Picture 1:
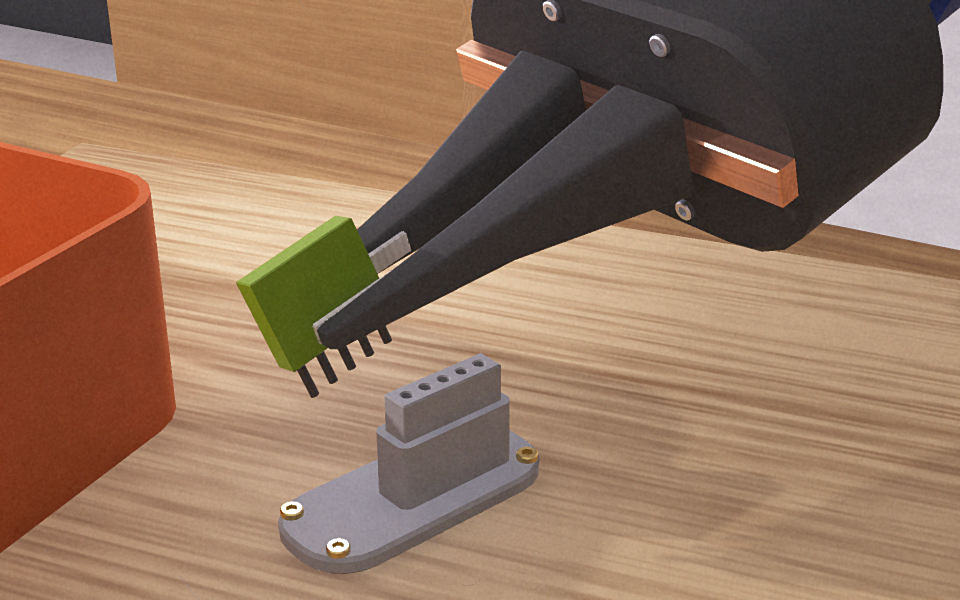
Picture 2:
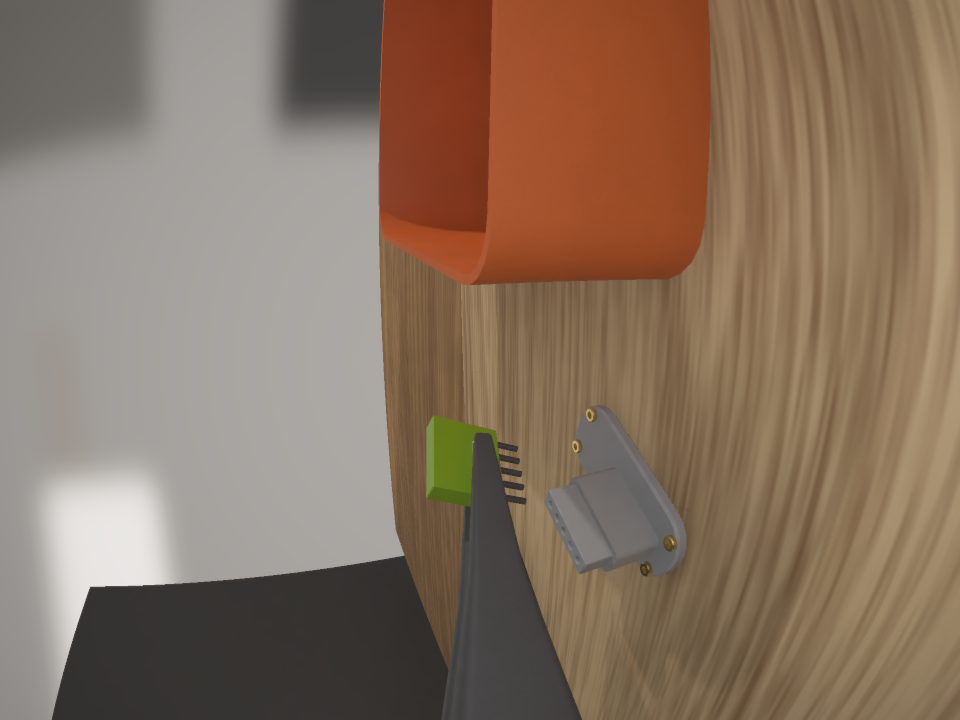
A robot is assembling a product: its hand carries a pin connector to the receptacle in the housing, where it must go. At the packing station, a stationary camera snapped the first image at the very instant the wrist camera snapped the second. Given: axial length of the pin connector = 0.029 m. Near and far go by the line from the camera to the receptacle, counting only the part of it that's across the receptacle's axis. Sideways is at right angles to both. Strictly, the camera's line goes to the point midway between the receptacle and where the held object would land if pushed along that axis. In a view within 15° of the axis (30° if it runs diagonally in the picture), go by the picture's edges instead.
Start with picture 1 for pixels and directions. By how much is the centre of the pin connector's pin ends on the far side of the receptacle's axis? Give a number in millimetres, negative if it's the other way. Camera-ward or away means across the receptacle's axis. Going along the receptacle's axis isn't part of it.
-7.1
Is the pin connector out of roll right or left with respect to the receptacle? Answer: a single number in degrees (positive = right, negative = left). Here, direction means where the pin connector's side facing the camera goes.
0
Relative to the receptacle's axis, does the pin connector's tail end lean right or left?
Left
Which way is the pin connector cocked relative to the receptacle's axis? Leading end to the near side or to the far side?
Near side
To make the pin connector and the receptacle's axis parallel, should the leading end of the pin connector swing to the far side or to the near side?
Far side
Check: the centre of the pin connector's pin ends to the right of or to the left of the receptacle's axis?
Left
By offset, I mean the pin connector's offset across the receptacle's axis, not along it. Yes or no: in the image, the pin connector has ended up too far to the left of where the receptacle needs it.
Yes
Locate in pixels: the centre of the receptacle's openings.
(443, 378)
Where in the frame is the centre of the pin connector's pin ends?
(351, 367)
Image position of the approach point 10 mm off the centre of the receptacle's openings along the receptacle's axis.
(442, 338)
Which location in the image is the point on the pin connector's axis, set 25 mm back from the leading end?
(302, 267)
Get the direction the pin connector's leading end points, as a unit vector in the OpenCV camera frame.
[0.36, 0.84, 0.41]
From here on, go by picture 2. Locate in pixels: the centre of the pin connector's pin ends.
(520, 474)
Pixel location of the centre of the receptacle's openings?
(563, 531)
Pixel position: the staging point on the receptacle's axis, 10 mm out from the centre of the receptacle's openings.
(533, 539)
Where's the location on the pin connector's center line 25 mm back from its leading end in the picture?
(443, 458)
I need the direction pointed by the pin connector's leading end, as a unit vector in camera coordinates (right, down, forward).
[0.92, 0.27, 0.30]
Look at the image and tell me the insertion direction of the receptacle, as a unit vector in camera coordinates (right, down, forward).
[0.94, -0.10, 0.34]
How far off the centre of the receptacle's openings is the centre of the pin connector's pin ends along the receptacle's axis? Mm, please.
7.7 mm
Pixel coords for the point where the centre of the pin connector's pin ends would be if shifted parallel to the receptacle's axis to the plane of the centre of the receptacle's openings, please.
(543, 469)
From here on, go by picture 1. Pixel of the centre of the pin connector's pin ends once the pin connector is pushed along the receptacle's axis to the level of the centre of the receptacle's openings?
(353, 399)
